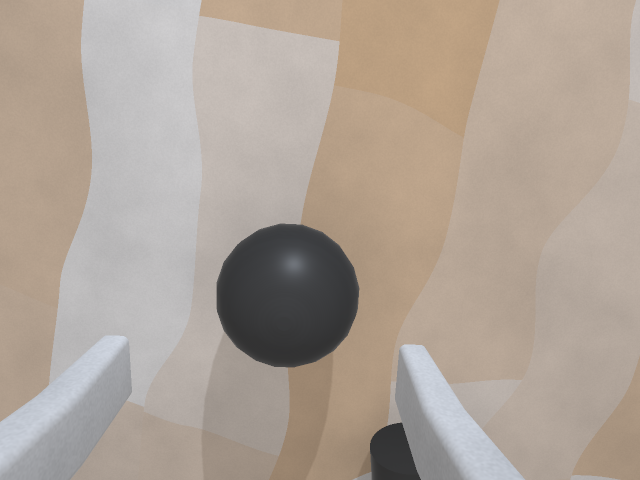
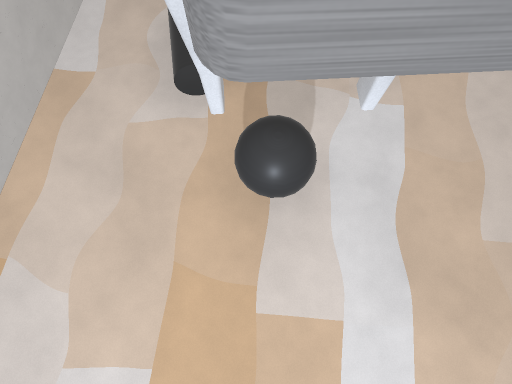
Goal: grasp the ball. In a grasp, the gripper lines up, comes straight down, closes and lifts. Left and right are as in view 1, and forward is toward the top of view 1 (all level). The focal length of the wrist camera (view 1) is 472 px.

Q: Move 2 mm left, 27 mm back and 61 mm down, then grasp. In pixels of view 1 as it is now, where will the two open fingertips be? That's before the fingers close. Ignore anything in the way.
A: (190, 351) and (363, 356)

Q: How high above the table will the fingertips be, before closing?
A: 49 mm

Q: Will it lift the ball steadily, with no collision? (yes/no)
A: no
